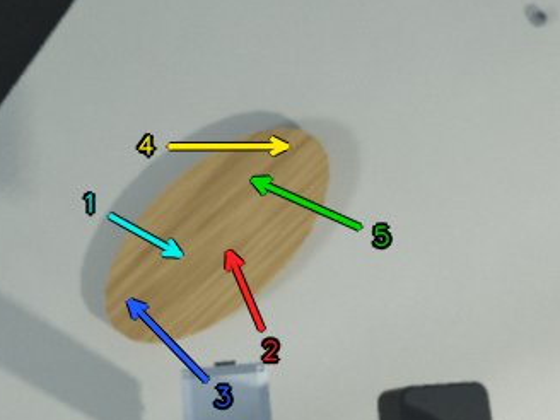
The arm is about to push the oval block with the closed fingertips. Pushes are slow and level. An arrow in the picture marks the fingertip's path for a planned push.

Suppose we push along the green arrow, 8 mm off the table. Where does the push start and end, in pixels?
From (359, 227) to (253, 180)

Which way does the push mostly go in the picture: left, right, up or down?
left

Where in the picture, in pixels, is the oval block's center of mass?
(219, 234)

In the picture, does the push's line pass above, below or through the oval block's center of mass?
Above it

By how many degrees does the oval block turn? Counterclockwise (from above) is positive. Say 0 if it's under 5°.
28
